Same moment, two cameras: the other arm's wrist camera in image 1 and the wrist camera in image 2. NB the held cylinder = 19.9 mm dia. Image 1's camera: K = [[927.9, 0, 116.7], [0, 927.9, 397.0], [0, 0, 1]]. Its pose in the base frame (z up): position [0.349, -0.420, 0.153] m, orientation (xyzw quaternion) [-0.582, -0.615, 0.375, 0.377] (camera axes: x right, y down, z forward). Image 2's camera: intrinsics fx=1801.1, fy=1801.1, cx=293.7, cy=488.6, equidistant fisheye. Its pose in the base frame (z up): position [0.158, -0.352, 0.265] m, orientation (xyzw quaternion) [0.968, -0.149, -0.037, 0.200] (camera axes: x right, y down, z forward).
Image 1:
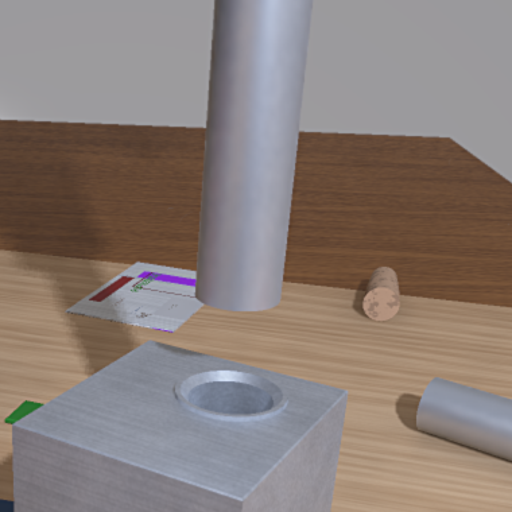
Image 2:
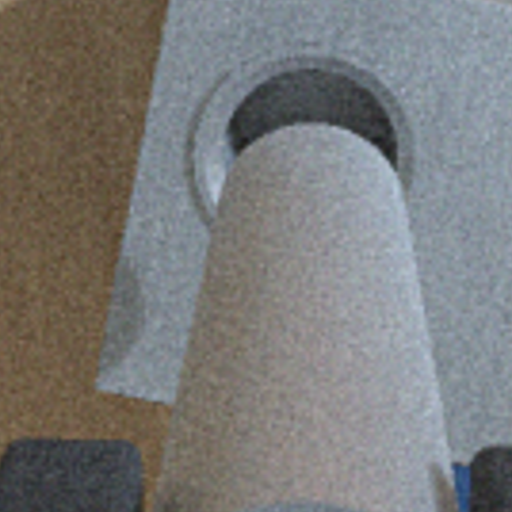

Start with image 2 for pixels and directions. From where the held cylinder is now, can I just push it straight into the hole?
Yes. It's lined up and straight, so slide it straight in.
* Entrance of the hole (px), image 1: [231, 391]
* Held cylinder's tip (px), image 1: [237, 296]
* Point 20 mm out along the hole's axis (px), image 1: [237, 314]
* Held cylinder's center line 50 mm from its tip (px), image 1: [257, 70]
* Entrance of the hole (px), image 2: [309, 158]
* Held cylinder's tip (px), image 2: [311, 215]
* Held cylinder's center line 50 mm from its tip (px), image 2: [308, 376]
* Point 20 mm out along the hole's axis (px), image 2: [309, 200]
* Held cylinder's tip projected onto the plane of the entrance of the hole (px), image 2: [312, 162]
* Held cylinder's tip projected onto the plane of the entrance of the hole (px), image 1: [229, 391]

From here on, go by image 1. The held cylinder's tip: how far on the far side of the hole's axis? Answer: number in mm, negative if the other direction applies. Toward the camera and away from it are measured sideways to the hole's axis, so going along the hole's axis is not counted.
0
